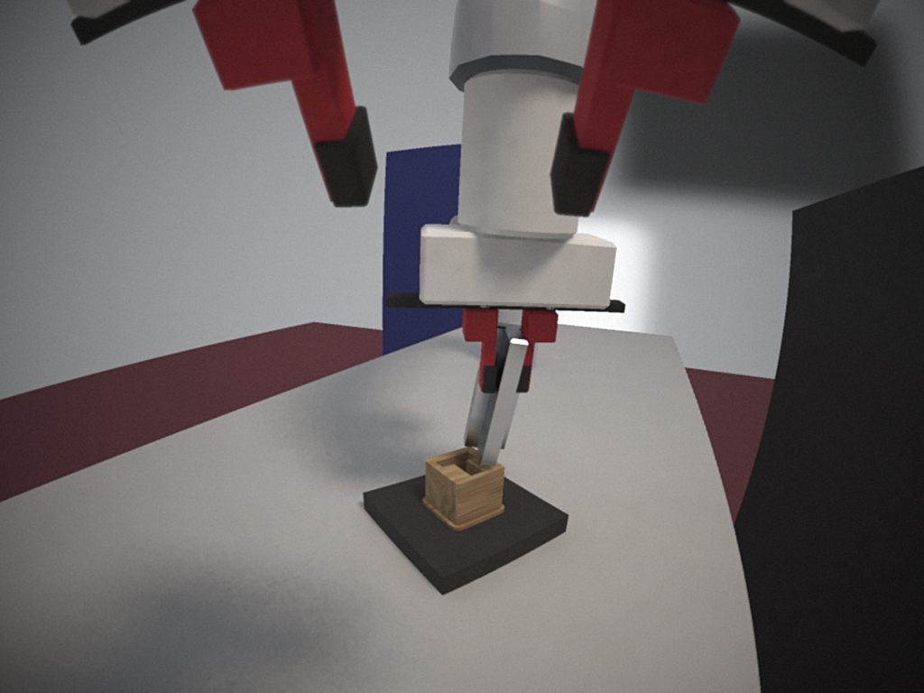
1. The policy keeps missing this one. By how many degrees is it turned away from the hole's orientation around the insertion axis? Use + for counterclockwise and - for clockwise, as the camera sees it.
-30°
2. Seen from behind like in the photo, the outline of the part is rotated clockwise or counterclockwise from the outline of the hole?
clockwise
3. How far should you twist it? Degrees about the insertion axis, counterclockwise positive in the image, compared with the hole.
+30
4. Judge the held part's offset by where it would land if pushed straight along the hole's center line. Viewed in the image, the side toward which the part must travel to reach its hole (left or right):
Left
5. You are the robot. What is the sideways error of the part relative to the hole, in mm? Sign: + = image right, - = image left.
+12.7 mm
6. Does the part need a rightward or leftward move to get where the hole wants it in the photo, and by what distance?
Leftward, 12.7 mm
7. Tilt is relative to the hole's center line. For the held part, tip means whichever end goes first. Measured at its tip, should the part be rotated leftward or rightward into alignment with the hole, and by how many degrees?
Rightward, 9°
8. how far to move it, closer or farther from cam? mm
closer, 3.9 mm
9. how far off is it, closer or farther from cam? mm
farther, 3.9 mm
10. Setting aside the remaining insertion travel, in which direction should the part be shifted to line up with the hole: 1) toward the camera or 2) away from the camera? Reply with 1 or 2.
1
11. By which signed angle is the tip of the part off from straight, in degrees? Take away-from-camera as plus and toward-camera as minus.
+10°
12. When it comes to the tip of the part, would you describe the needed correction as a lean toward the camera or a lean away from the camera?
Toward
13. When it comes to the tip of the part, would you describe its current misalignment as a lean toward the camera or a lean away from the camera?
Away
